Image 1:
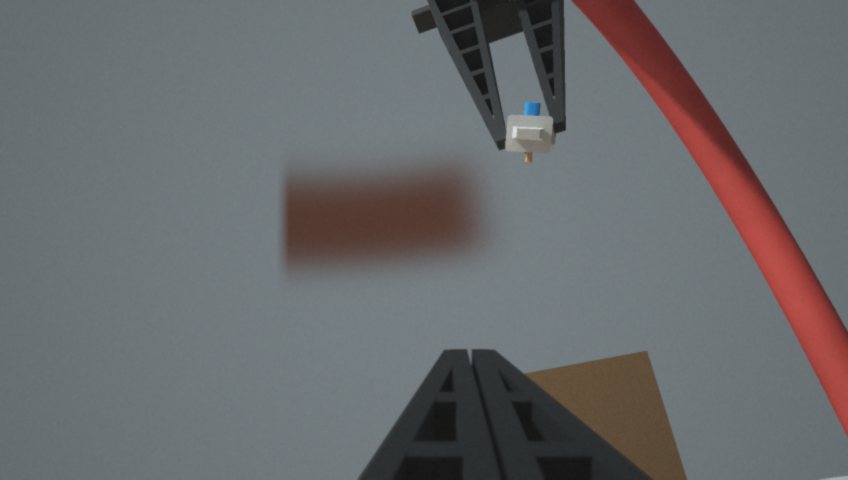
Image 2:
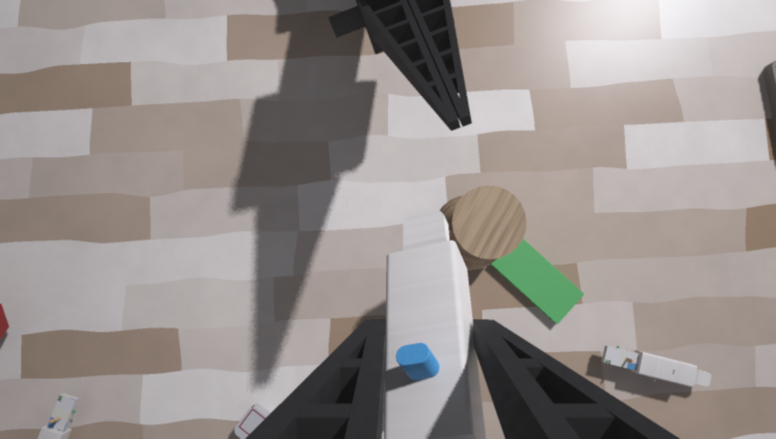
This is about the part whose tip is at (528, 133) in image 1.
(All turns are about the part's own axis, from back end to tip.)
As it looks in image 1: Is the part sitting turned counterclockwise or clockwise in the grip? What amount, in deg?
clockwise, 20°
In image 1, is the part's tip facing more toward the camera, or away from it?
toward
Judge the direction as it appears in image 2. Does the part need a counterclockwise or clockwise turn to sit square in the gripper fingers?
clockwise
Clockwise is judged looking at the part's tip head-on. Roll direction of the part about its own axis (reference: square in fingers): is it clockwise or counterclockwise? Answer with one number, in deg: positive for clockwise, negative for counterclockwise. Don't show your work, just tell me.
20
